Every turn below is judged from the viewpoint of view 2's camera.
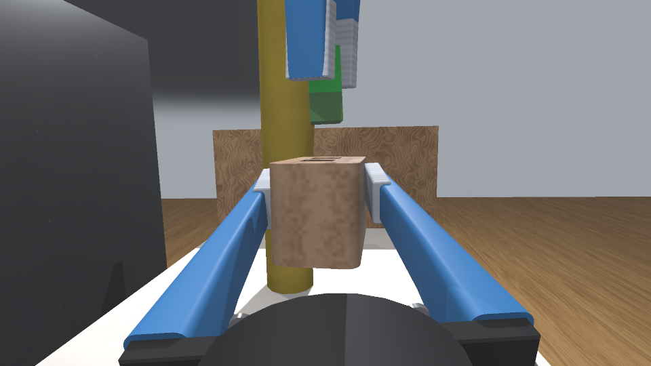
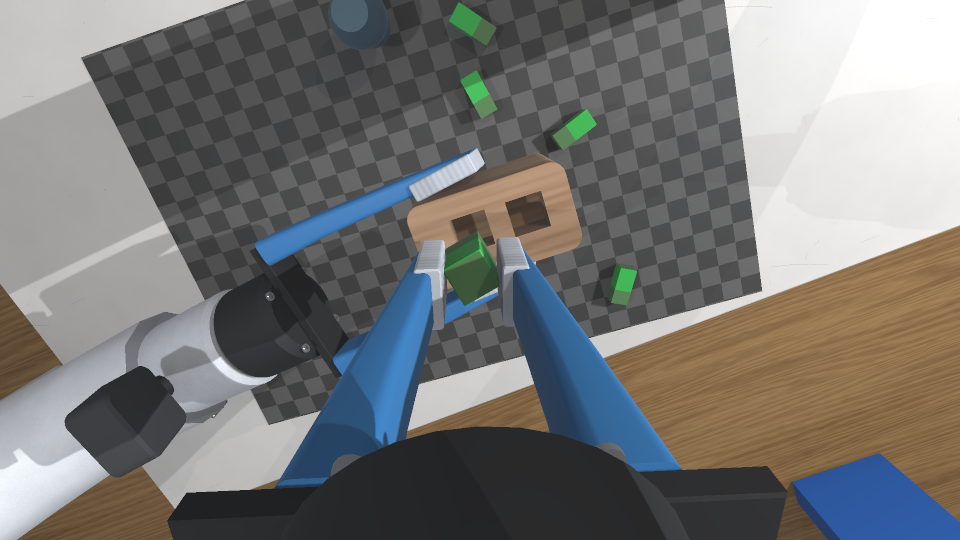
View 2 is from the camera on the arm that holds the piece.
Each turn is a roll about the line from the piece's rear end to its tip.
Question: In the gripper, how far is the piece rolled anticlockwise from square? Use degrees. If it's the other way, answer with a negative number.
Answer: 29
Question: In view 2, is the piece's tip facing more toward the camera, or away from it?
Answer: Away
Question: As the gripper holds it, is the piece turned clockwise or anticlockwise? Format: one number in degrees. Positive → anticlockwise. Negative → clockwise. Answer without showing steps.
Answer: 29
